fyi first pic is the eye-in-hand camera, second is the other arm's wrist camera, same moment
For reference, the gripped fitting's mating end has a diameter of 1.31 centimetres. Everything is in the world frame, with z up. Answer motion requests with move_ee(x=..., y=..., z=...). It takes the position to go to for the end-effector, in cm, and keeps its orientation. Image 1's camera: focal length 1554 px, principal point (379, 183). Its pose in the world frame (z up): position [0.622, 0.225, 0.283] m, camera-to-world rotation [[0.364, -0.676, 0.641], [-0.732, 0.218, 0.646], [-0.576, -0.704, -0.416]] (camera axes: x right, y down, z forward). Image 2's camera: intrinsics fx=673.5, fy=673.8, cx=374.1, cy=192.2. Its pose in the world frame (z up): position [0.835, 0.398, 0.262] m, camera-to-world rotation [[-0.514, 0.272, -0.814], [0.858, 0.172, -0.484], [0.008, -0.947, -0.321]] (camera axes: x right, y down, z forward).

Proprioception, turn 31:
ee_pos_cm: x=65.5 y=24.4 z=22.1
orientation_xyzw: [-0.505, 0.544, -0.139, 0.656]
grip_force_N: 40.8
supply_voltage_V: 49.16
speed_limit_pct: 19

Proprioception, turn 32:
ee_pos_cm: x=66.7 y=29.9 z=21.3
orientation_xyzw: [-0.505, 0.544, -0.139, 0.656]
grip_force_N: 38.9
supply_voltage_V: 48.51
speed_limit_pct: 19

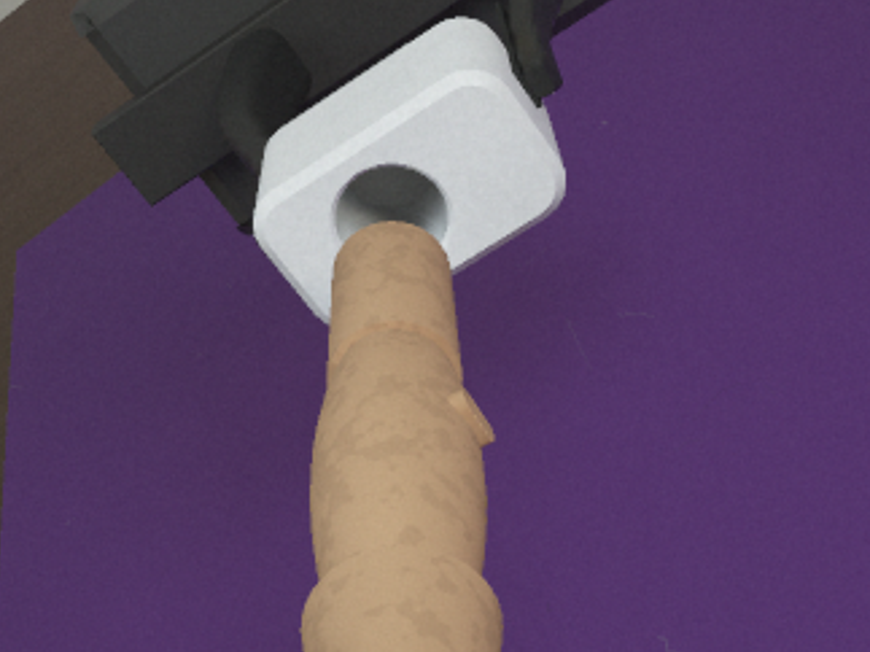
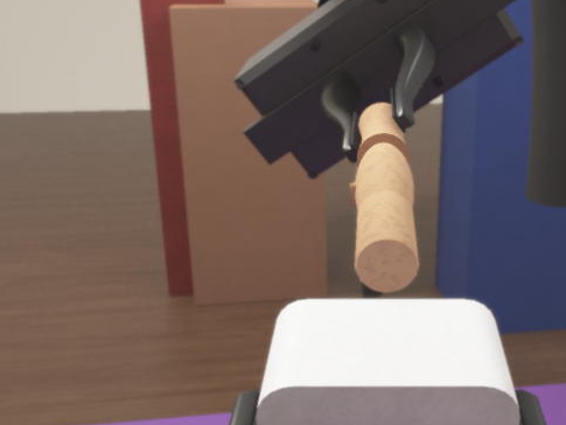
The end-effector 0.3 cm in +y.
move_ee(x=66.7, y=30.2, z=21.3)
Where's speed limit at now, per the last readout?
19%
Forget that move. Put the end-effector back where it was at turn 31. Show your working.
Now at x=66.7 y=29.9 z=21.3
Move by x=-1.2 y=-5.5 z=0.8
x: 66.7 - 1.2 = 65.5
y: 29.9 - 5.5 = 24.4
z: 21.3 + 0.8 = 22.1
=> move_ee(x=65.5, y=24.4, z=22.1)
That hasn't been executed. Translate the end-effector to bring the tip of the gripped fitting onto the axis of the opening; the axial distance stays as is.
move_ee(x=66.6, y=30.1, z=21.0)
